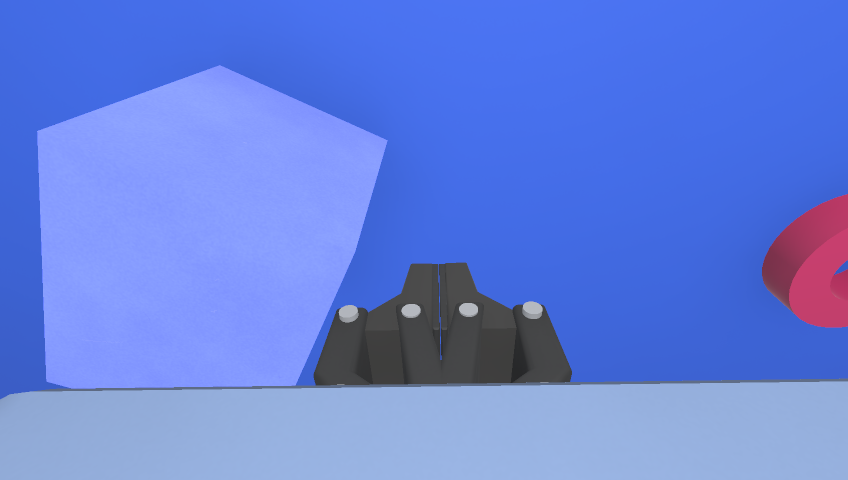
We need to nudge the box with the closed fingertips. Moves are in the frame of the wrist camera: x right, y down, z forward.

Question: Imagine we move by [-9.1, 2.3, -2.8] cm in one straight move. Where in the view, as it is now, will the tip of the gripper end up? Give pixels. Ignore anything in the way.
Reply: [56, 400]

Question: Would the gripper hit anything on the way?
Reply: Yes.
